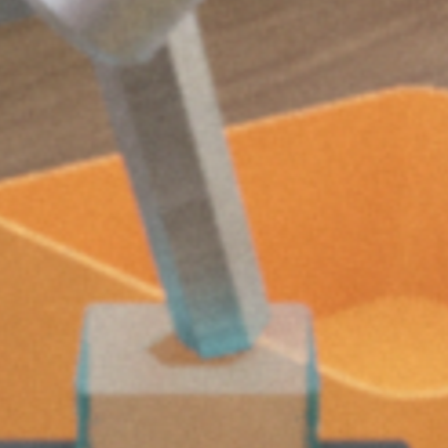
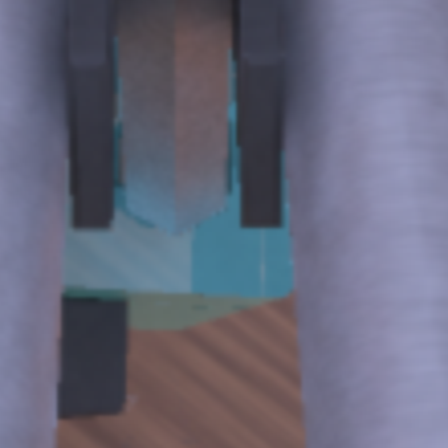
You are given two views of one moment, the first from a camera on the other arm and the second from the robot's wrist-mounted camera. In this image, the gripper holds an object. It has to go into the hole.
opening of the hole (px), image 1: (197, 345)
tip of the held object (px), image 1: (225, 333)
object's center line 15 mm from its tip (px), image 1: (181, 176)
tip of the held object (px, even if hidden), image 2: (175, 184)
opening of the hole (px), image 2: (175, 153)
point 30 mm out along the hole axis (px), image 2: (268, 95)
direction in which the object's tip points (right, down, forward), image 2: [-0.01, 0.47, 0.88]
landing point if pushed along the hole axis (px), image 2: (172, 186)
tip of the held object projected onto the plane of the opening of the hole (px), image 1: (225, 346)
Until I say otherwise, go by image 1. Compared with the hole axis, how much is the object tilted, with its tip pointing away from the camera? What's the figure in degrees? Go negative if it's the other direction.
12
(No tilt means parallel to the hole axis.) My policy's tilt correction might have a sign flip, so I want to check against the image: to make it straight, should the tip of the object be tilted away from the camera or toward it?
The tip should be tilted toward the camera.
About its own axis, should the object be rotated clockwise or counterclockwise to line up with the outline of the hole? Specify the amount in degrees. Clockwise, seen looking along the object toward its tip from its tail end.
2° clockwise
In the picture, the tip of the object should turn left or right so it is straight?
left
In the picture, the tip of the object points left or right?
right
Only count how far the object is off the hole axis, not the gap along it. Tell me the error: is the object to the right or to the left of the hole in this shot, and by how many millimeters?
To the right, 2.3 millimeters
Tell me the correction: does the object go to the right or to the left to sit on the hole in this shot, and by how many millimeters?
To the left, 2.3 millimeters
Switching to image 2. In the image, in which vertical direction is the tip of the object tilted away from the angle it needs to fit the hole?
Down
